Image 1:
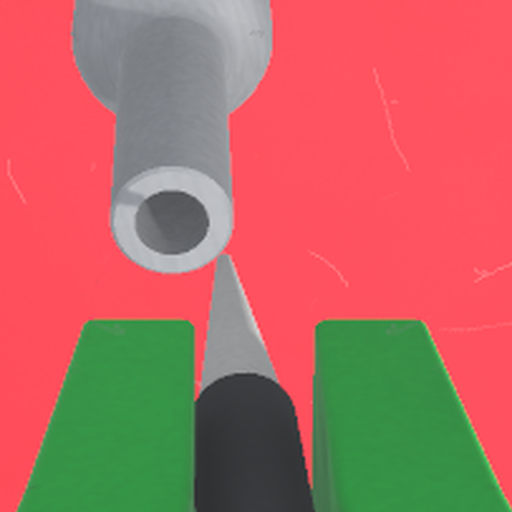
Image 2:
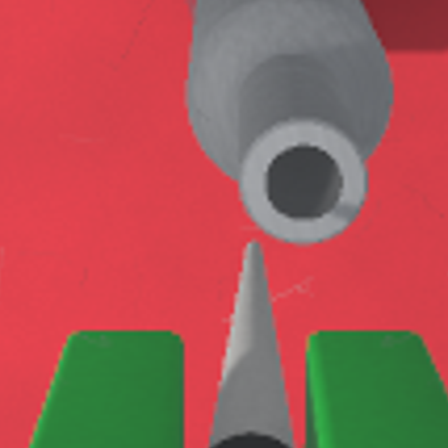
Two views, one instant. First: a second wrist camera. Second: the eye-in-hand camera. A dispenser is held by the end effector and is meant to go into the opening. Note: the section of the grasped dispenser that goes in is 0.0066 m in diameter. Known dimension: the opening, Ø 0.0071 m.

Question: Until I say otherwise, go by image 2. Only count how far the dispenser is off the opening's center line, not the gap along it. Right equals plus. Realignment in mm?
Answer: 4.7 mm
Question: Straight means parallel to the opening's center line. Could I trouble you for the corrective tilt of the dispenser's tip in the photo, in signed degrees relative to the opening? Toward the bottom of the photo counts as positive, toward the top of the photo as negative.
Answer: +11.8°
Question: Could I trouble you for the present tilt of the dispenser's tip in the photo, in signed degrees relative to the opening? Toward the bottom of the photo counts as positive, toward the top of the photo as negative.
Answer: -11.8°
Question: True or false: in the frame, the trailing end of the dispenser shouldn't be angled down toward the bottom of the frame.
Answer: True
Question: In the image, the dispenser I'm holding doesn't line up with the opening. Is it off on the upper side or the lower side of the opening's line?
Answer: lower
